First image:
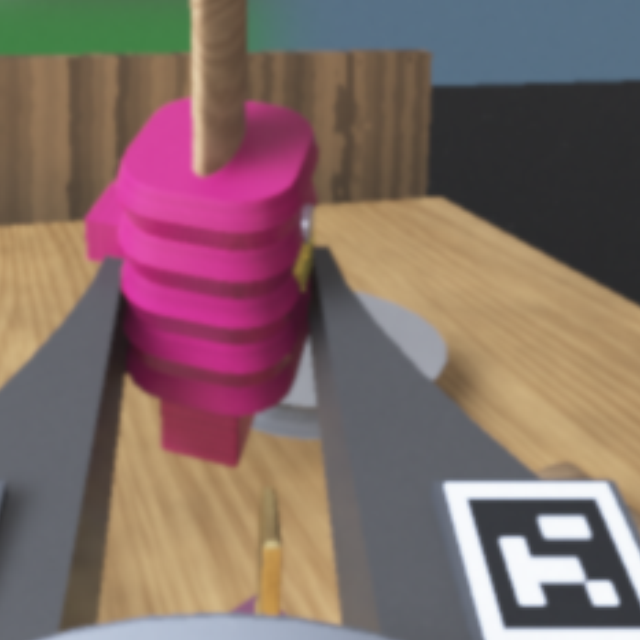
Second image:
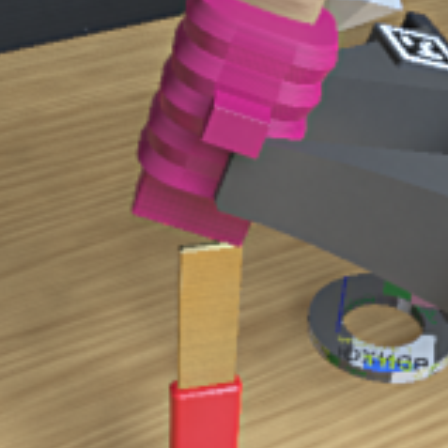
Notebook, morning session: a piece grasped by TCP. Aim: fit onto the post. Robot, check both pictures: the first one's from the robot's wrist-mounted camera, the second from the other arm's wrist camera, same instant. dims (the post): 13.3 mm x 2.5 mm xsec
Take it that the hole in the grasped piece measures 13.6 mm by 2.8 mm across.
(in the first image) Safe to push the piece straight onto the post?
No. Tilt the piece's back end 17° away from the camera, pivoting on its bottom. Twist it 17° counterclockwise, as seen from its back end. Move the piece 7.6 mm right and 6.3 mm towards the camera. Then slide it straight on.

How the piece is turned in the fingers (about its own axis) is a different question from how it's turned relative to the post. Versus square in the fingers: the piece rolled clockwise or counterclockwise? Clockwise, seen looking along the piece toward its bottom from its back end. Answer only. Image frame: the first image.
Clockwise

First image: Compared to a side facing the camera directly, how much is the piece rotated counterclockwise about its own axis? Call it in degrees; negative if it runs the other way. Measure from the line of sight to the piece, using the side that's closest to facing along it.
-16
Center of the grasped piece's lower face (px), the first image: (220, 401)
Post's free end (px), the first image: (270, 512)
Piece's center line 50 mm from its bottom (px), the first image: (220, 104)
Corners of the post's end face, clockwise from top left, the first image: (261, 486), (273, 486), (279, 542), (266, 541)
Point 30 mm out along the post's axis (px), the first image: (275, 310)
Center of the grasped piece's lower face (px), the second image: (187, 216)
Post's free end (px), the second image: (210, 243)
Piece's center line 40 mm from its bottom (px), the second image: (260, 28)
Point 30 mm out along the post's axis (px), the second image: (215, 115)
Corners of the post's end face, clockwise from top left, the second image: (180, 244), (239, 237), (241, 242), (182, 249)
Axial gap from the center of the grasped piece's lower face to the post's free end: 12.9 mm
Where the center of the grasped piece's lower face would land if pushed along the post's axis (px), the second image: (186, 269)
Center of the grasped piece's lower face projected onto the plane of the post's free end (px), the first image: (218, 483)

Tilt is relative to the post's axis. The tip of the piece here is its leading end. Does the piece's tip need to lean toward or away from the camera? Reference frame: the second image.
It needs to lean away from the camera.
